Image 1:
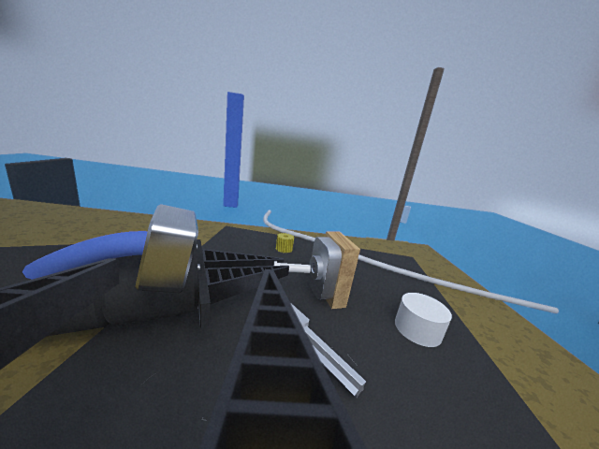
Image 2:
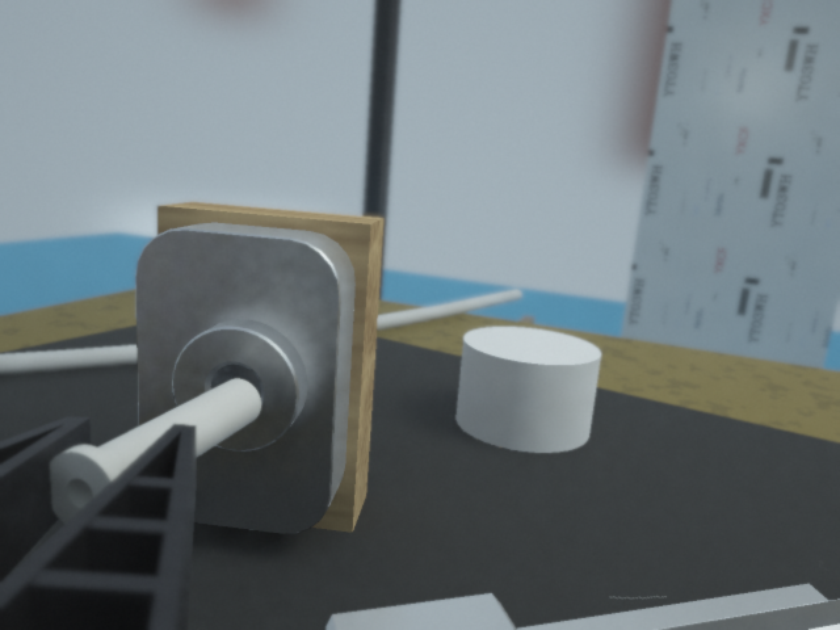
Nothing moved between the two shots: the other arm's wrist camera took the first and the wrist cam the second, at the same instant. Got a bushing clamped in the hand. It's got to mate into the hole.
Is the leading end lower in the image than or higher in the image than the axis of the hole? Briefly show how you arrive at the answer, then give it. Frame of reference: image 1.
Leading end at (309, 269), hole at (313, 267)
Gap along the axis ≈ 5.1 mm
Pushed straight in, it lands at (314, 268)
Its miss has a component of 1.3 px down in the image
Scale that way ≈ 1.05 px/mm
Offset = 1.3 / 1.05 = 1.2 mm
Answer: Lower
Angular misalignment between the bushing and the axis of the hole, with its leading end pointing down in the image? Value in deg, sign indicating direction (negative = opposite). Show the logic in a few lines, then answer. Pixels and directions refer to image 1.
Leading end at (309, 269)
10 mm back along its center line: (299, 268)
If it were straight, that would be at (299, 269)
The difference has a component of 1.1 px up in the image
At about 1.08 px/mm, that's 1.1 / 1.08 = 1.0 mm
Its rear end leans asin(1.0 / 10) = 6° that way, so its leading end points down in the image
Answer: 6
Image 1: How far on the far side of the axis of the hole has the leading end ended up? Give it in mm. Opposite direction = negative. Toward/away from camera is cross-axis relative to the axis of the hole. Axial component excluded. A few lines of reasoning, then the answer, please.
Image 1: leading end at (309, 269), hole at (313, 267)
Image 2: leading end at (240, 401), hole at (234, 390)
Let g be the gap along the axis, d the offset away from image 1's camera, and s the offset downward in image 1
s ≈ 1.3 mm
In image 1 it looks 3.7 mm out along the axis: 0.92 g + 0.38 d = 3.7
In image 2 it looks 0.4 mm out along the axis: 0.48 g + 0.85 d + 0.22 s = 0.4
Solving: g = 5.2 mm, d = -2.8 mm
Answer: -2.8
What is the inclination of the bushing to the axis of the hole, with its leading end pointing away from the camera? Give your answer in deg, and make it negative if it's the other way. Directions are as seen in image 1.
-10
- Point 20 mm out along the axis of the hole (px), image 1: (293, 268)
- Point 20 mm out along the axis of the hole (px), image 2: (181, 437)
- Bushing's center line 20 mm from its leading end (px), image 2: (159, 448)
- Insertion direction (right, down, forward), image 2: [0.10, -0.22, 0.97]
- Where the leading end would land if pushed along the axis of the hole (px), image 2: (251, 390)
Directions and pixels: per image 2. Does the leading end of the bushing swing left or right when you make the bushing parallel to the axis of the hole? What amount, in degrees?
Left, 11°
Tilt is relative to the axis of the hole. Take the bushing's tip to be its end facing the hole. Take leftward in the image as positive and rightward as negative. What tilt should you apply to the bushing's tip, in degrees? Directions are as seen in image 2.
11°
